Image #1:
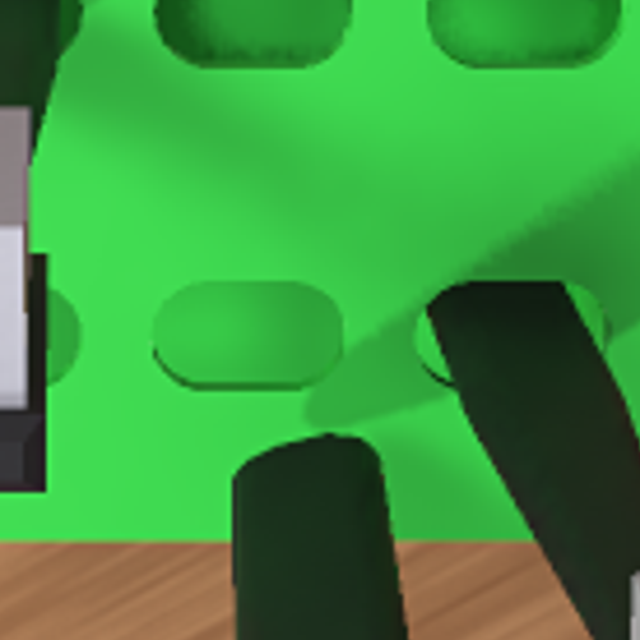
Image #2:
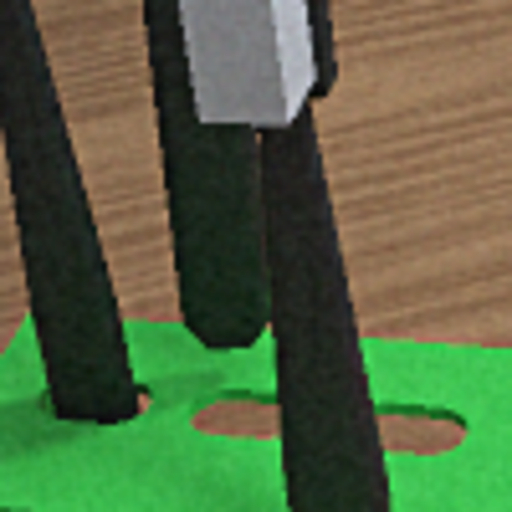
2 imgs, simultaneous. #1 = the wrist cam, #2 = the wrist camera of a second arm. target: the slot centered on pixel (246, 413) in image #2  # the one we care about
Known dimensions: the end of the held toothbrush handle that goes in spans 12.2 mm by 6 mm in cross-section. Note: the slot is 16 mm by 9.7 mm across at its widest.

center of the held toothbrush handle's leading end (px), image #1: [304, 459]
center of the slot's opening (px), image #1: [248, 336]
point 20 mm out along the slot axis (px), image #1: [266, 429]
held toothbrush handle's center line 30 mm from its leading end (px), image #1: [319, 629]
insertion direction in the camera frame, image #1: [0.00, -0.25, 0.97]
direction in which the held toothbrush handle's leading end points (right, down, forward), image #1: [0.05, -0.25, 0.97]
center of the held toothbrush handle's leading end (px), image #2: [229, 341]
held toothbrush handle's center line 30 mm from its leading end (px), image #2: [209, 150]
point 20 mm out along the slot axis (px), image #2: [224, 289]
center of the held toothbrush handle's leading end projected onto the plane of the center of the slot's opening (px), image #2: [234, 370]
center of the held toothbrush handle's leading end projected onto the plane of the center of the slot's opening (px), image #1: [299, 436]

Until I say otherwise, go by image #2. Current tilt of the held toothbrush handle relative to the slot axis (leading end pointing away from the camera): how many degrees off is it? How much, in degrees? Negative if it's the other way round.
1

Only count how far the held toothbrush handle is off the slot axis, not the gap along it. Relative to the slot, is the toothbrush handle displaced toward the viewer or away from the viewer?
Away from the viewer

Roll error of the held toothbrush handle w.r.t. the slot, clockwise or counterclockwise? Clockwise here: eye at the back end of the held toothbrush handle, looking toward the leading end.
counterclockwise

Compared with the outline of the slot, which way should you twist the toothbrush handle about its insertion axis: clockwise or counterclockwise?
Twist it clockwise.

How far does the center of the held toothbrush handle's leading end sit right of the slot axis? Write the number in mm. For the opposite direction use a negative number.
-1

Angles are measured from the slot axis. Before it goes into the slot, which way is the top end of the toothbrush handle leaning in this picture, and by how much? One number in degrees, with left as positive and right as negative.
-3°

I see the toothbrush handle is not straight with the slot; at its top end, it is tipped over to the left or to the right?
It is tipped to the right.
